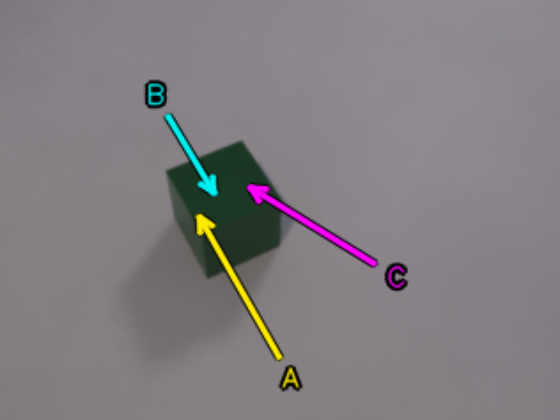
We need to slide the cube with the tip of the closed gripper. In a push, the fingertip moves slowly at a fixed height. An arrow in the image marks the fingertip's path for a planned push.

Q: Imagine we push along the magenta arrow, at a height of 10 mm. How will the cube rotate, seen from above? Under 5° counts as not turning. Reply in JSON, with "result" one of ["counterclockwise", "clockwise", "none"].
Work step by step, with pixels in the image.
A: The push goes from (374, 263) to (250, 187).
In the image, it goes mostly left.
The center of mass is at (224, 209). Projected to the push's height, it's at (225, 214).
The push's line passes above the center of mass.
Pushing left, above the center of mass, turns it counterclockwise.
Answer: {"result": "counterclockwise"}
